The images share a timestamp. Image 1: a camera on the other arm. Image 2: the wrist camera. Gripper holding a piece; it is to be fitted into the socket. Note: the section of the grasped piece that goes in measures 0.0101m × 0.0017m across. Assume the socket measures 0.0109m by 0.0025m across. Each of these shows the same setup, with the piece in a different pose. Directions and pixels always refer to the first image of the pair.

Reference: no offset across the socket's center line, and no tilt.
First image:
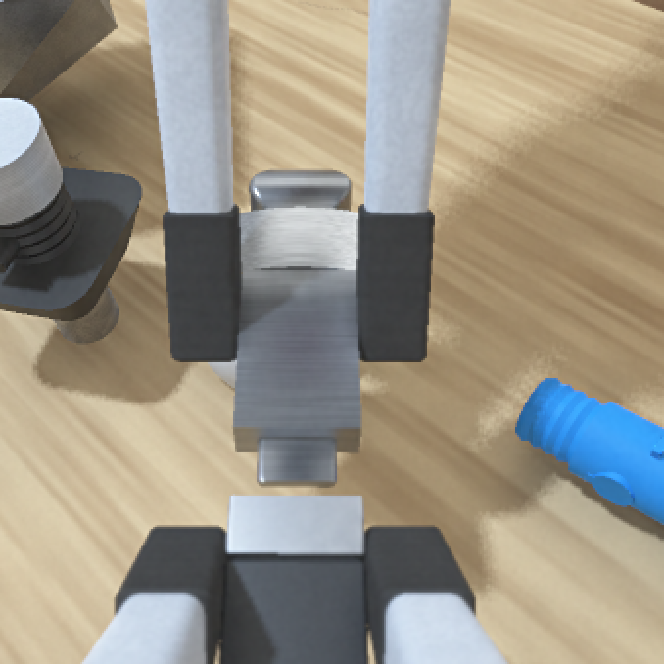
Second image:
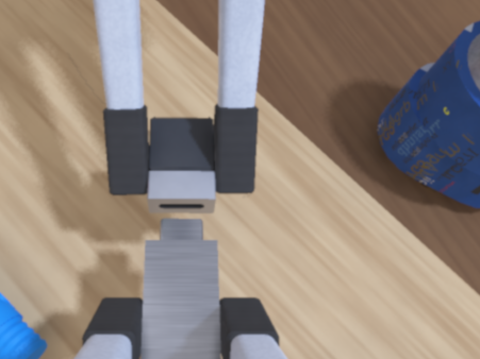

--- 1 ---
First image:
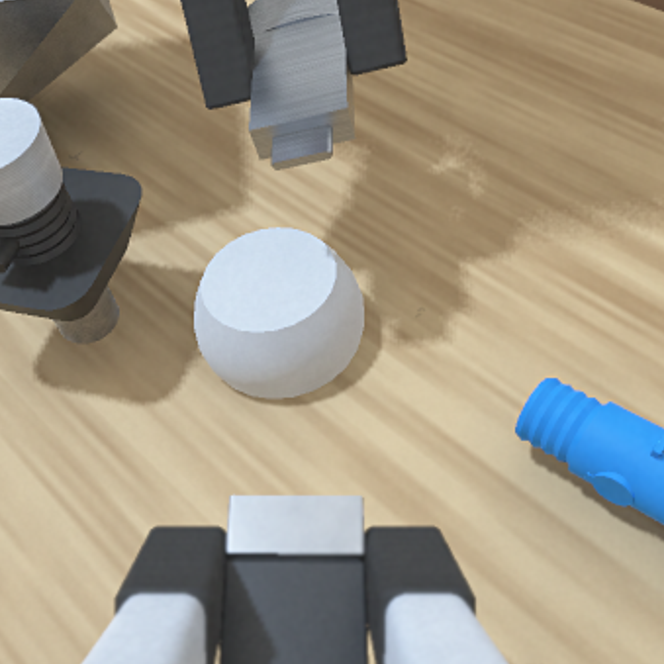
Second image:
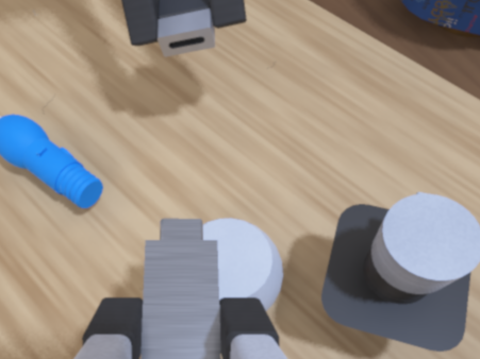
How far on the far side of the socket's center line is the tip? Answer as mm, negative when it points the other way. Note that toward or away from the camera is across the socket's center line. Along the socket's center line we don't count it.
-3.7

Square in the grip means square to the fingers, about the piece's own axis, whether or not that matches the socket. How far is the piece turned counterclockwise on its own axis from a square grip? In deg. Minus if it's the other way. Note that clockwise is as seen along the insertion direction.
0.0

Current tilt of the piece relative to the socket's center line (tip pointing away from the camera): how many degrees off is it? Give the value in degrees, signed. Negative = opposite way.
-0.4

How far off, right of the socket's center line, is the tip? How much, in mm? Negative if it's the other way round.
0.1

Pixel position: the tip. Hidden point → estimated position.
x=302, y=160

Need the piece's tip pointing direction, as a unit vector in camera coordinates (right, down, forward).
[-0.01, 0.83, -0.55]

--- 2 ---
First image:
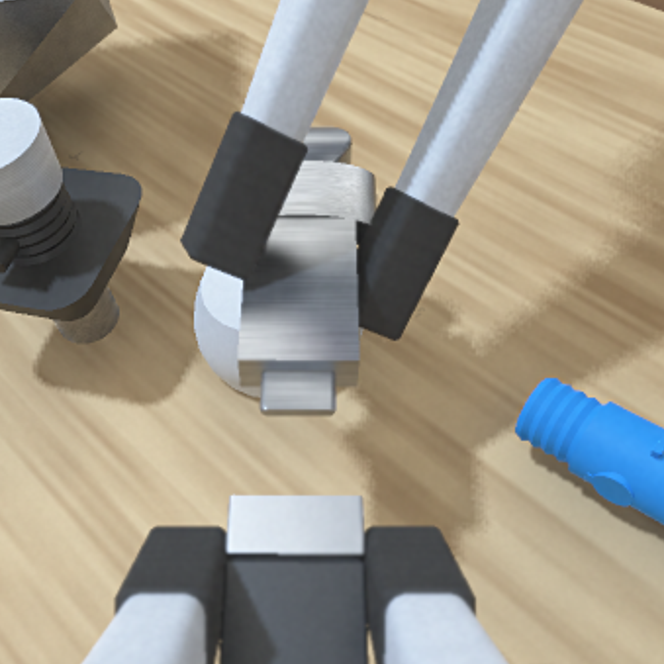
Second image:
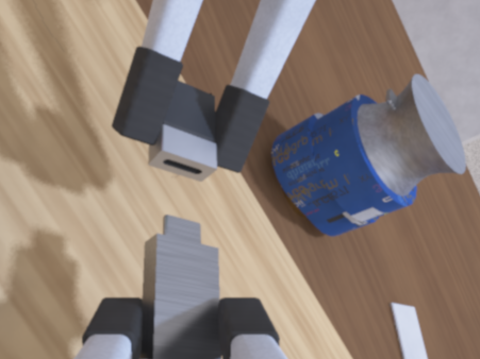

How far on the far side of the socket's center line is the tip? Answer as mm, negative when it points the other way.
0.2

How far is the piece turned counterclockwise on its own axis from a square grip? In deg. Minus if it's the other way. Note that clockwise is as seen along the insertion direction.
-30.8

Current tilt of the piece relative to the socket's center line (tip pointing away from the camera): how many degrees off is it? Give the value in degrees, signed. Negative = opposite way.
0.0

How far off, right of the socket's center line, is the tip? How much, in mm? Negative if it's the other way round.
0.0

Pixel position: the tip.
x=297, y=412

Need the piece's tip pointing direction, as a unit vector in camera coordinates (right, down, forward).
[-0.02, 0.84, -0.55]
